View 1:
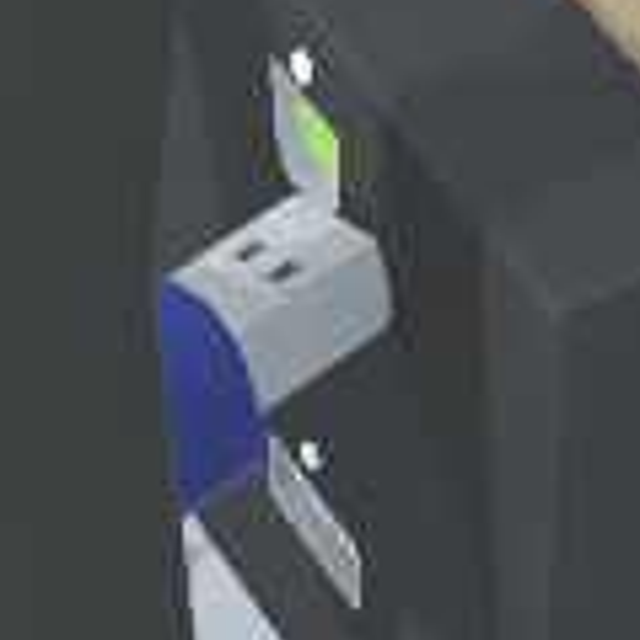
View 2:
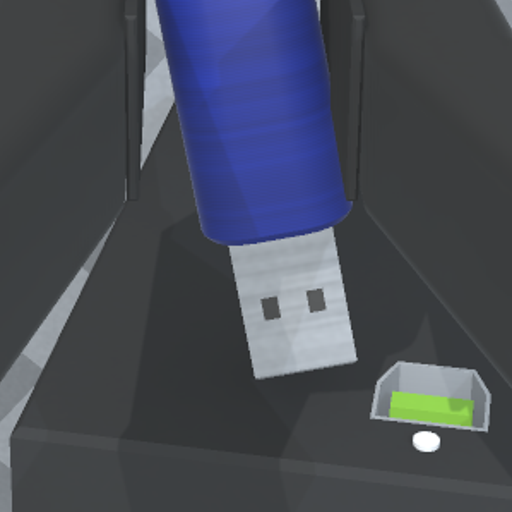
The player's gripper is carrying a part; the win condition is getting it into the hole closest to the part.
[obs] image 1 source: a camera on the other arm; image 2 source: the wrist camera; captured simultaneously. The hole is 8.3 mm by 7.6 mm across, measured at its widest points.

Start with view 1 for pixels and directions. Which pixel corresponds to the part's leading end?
(350, 261)
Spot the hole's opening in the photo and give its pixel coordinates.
(306, 149)
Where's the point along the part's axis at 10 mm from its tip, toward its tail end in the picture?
(227, 344)
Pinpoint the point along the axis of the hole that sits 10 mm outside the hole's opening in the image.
(165, 197)
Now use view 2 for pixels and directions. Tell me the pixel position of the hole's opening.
(432, 394)
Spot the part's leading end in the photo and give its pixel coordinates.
(304, 352)
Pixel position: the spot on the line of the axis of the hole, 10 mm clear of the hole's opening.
(439, 283)
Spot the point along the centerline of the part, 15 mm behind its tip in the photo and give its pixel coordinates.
(270, 175)
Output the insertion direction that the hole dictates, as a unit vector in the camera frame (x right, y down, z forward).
[0.00, 0.93, 0.37]
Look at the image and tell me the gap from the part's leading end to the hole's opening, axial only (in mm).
2
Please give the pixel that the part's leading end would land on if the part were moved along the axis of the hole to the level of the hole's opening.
(303, 377)
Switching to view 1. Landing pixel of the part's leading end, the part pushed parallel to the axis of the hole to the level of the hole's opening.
(382, 250)
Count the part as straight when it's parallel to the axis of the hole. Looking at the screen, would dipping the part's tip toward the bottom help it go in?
Yes
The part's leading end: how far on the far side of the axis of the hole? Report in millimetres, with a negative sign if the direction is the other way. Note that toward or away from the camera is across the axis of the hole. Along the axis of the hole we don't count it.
-7
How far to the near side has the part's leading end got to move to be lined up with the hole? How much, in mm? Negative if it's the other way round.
-7
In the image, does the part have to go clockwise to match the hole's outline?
Yes.
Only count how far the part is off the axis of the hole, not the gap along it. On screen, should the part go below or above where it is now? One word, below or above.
above
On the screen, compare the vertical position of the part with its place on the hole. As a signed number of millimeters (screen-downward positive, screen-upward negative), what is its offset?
+7 mm
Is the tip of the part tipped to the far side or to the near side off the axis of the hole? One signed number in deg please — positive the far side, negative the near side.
5
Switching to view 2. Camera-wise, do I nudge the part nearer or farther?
nearer
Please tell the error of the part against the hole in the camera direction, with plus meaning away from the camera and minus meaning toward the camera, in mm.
+1 mm
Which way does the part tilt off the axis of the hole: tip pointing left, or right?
Right
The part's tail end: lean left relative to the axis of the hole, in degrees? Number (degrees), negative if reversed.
12
